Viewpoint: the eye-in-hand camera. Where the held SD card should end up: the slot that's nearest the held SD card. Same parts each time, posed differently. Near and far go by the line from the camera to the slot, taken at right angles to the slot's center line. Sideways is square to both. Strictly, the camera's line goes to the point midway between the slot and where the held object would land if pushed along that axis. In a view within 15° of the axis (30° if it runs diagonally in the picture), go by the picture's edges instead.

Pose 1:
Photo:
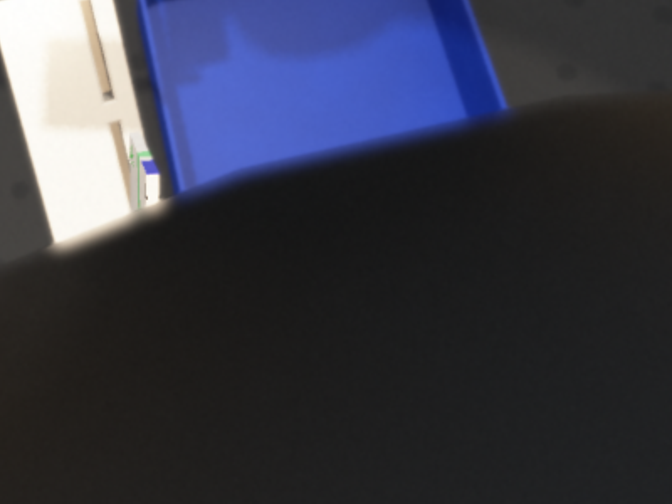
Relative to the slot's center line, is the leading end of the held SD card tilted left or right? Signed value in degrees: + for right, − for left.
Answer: 1

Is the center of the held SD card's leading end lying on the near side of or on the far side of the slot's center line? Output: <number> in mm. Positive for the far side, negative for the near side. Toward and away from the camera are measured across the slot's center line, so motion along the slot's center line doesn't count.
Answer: -4

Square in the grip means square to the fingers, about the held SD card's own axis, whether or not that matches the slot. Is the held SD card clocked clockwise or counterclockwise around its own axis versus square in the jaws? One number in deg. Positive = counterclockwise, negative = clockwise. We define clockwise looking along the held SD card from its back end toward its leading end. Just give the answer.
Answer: 4

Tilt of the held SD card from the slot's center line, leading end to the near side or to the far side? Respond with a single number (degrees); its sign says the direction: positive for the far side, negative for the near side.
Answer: 1
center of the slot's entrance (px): (126,170)

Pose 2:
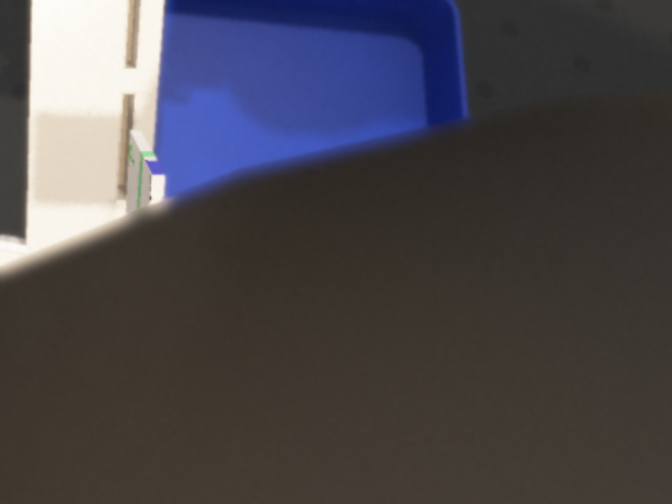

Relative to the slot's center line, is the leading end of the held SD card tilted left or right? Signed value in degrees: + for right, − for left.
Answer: 0

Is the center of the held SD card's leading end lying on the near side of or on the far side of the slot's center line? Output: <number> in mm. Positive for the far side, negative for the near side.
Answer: 4

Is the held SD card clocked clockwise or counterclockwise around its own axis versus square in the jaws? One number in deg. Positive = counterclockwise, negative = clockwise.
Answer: 0

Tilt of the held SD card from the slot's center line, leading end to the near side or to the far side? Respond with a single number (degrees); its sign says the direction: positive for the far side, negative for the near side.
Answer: 0
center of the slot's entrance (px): (126,148)

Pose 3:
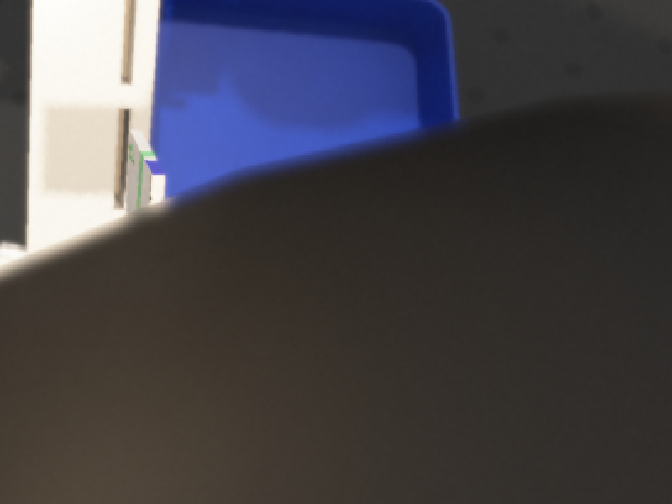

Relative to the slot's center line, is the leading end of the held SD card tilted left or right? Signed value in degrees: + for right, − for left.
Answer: 0

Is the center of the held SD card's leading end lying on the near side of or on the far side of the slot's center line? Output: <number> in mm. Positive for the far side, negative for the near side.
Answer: 0

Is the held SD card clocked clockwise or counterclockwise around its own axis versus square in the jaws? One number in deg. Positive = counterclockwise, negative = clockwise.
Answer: 0

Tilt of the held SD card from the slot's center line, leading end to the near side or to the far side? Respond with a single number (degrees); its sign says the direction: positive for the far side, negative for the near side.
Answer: 0
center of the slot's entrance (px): (122,161)

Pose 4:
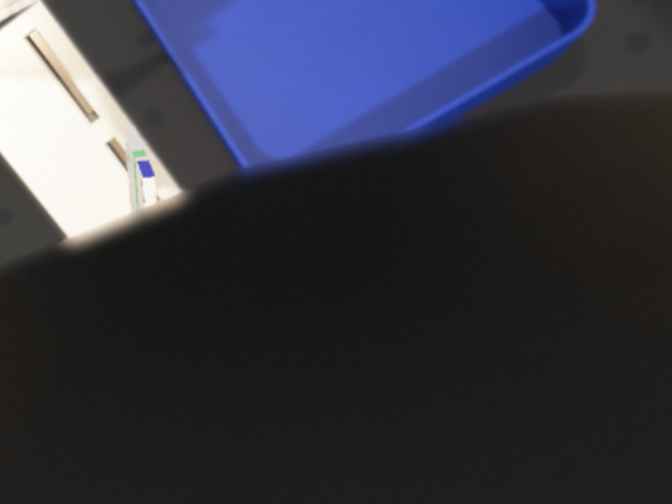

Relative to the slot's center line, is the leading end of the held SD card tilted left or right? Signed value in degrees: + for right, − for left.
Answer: 1

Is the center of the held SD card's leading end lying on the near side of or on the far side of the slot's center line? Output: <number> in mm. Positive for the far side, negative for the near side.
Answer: -6

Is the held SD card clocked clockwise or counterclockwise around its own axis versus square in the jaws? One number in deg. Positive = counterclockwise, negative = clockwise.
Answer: 8

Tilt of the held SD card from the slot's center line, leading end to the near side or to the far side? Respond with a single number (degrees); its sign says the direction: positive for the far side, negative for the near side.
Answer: -1
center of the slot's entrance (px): (141,181)

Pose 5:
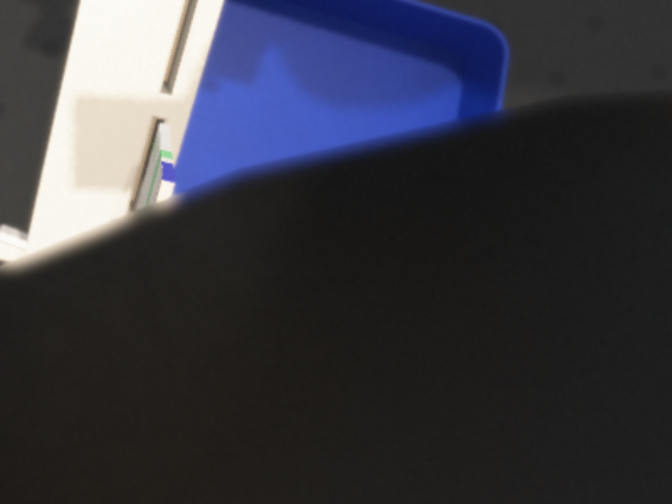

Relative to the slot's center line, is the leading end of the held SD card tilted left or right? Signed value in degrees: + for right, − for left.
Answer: 3

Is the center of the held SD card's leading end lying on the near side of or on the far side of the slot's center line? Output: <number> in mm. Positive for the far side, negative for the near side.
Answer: -2

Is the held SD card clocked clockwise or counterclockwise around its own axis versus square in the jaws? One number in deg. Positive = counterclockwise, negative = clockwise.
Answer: -10

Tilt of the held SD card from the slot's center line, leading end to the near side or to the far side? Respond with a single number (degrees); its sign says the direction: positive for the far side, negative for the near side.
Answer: 1
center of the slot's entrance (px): (144,172)

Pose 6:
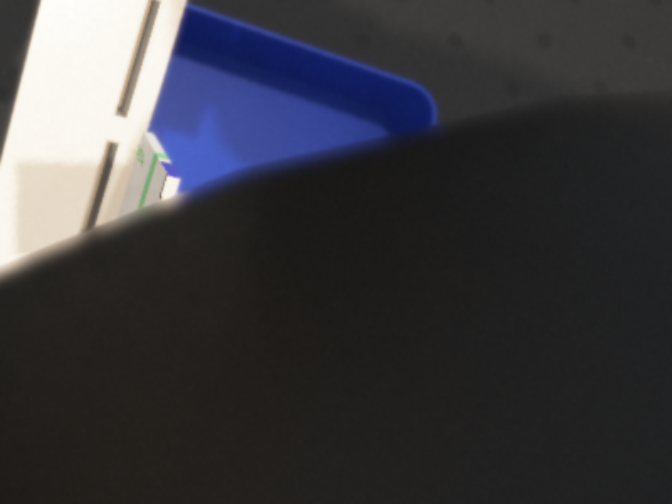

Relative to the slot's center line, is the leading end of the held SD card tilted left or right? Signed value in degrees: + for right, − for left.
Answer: 0

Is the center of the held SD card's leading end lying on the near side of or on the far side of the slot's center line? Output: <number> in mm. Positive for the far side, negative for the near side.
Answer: -1

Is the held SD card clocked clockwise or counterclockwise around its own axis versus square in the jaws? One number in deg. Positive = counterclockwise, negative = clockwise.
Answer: -13

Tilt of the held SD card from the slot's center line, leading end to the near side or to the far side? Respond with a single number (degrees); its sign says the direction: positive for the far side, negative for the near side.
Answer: 0
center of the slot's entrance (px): (97,197)

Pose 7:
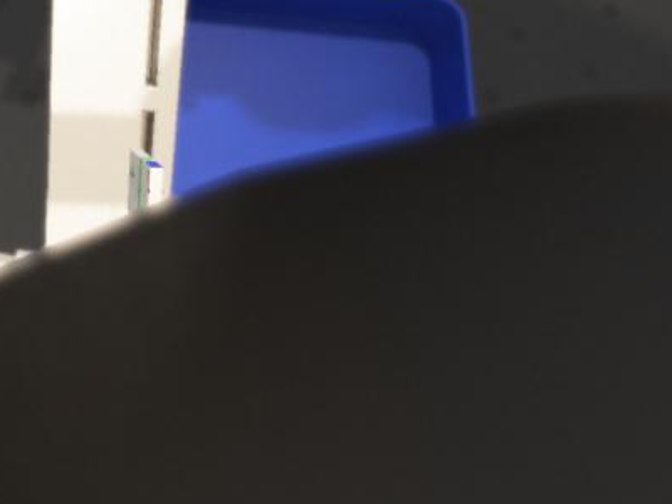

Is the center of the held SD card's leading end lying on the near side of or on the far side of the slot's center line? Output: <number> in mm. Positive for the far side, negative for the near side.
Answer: 3

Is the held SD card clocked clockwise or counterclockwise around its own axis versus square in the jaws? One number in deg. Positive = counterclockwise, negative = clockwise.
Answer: 0

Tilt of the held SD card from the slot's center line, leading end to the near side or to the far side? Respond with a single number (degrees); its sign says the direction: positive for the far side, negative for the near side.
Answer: 8
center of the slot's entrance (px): (145,166)

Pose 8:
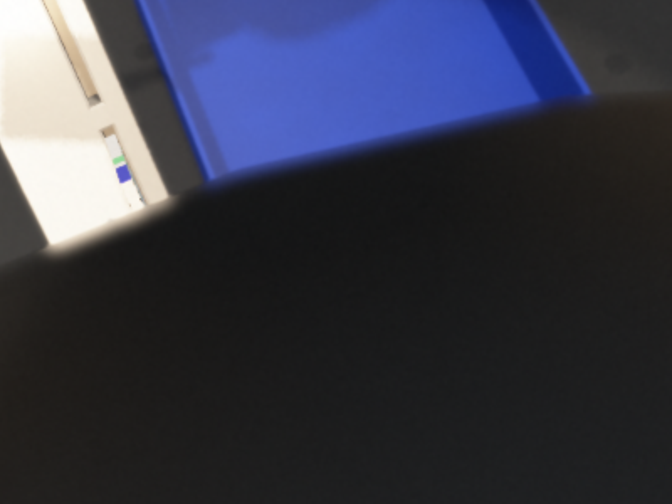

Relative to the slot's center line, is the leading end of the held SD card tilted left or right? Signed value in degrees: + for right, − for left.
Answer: 0

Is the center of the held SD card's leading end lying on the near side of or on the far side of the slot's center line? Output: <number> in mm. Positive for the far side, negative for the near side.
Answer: 0

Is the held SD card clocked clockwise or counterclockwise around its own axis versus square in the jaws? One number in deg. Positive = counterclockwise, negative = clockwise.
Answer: 27

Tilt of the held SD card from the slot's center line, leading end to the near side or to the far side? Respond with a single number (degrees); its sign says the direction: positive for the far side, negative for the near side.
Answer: 0
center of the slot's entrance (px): (130,180)
